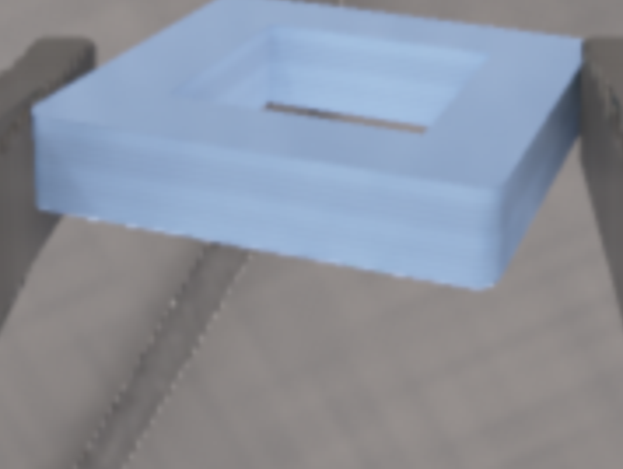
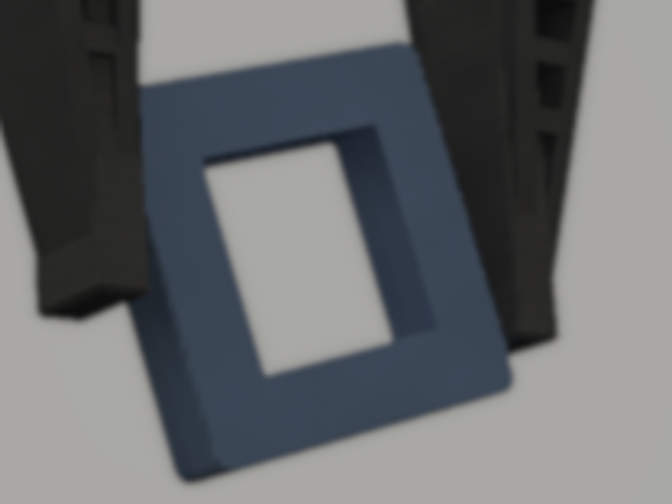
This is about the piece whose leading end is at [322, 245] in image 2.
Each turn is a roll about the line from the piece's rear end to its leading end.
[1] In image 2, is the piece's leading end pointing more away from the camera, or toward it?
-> Toward

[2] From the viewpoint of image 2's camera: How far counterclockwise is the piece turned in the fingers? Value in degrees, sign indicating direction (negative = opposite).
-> 16
